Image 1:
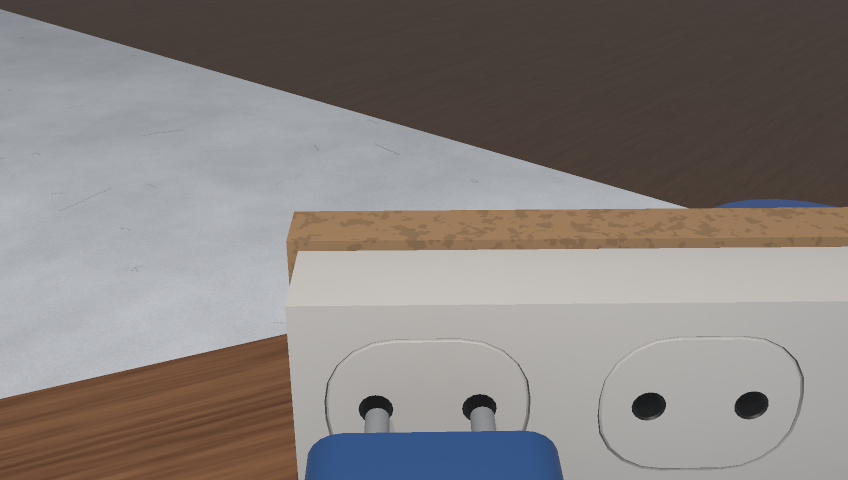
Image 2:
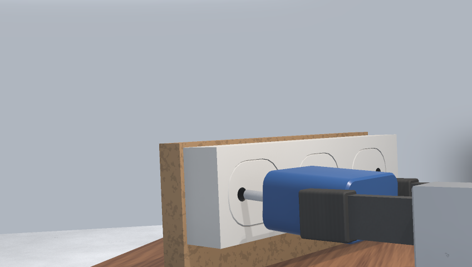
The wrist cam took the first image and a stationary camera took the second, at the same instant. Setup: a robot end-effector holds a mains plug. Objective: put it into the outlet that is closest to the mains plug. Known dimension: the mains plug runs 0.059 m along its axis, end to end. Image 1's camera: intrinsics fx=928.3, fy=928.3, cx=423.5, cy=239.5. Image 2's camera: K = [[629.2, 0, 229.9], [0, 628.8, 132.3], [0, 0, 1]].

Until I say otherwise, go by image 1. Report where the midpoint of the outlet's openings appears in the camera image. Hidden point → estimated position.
(427, 408)
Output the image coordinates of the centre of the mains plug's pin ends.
(429, 414)
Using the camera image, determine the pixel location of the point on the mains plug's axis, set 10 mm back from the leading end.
(431, 453)
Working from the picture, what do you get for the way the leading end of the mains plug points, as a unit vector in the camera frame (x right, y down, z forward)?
[-0.02, -0.50, 0.87]
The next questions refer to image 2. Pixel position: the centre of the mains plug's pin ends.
(259, 192)
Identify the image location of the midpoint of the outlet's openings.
(256, 192)
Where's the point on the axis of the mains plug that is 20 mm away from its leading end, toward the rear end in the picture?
(294, 196)
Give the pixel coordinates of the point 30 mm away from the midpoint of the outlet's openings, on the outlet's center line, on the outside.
(309, 194)
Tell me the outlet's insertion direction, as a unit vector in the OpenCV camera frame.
[-0.73, 0.03, 0.68]
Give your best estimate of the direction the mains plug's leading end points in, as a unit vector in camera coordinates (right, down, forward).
[-0.74, -0.04, 0.68]
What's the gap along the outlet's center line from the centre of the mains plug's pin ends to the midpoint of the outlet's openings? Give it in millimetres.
1.9 mm
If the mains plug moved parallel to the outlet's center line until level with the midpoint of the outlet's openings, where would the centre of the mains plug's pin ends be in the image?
(256, 192)
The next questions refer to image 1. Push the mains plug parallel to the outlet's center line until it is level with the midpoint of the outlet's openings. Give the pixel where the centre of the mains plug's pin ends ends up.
(429, 408)
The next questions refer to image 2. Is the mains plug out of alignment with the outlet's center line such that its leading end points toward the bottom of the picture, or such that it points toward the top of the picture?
Up
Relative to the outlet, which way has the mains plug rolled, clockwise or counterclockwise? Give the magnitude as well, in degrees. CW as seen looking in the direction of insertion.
0 degrees
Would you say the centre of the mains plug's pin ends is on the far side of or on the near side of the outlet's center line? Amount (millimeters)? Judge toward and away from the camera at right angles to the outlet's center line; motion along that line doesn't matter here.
Far side, 0.3 mm
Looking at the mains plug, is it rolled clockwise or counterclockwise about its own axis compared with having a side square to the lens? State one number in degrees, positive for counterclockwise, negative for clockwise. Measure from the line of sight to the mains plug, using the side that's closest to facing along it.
11
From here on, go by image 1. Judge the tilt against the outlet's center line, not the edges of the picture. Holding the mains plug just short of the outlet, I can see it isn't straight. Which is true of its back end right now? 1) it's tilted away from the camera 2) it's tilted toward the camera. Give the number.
1
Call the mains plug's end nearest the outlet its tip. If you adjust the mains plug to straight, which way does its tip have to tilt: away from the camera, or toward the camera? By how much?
Away from the camera, 4 degrees
